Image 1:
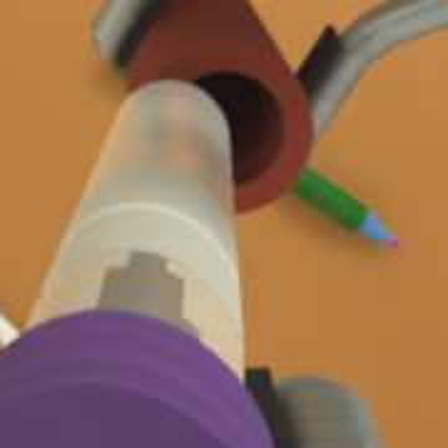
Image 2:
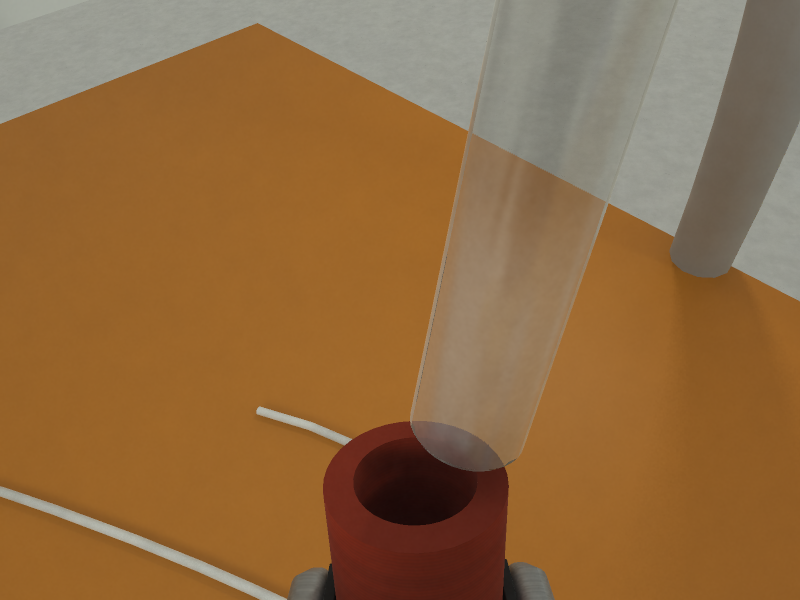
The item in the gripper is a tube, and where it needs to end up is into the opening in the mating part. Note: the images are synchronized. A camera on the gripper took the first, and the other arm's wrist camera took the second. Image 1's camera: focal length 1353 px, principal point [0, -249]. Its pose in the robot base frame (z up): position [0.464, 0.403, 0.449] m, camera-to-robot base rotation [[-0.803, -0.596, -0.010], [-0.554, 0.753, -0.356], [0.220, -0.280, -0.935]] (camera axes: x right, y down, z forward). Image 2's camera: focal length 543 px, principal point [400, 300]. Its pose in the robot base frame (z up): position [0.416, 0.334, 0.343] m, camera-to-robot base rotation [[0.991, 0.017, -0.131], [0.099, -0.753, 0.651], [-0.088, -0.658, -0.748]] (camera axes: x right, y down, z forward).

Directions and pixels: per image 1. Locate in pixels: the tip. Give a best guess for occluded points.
[171, 137]

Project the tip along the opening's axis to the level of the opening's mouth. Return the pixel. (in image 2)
[465, 457]

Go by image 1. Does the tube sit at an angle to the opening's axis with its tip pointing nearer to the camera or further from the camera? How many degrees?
11° further

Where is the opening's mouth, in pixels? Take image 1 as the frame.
[225, 129]

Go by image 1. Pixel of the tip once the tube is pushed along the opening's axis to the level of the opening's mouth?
[168, 126]

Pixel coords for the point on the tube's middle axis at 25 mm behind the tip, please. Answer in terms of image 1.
[163, 178]

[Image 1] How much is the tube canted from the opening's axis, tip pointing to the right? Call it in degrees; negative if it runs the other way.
+4

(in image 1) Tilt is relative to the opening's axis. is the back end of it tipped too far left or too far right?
left

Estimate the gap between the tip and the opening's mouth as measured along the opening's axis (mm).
4.0

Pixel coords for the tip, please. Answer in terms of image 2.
[465, 431]

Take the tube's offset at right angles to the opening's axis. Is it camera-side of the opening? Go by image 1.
Yes.

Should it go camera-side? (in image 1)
No.

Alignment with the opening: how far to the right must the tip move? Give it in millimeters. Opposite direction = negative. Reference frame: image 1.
+6.9

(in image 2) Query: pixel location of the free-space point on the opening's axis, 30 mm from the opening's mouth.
[407, 244]

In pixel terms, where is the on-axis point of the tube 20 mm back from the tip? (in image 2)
[503, 293]

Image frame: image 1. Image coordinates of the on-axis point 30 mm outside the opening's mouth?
[262, 224]

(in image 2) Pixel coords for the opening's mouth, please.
[415, 476]

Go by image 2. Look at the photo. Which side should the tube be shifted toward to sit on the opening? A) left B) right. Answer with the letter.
A

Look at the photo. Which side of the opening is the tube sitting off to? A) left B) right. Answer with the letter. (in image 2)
B
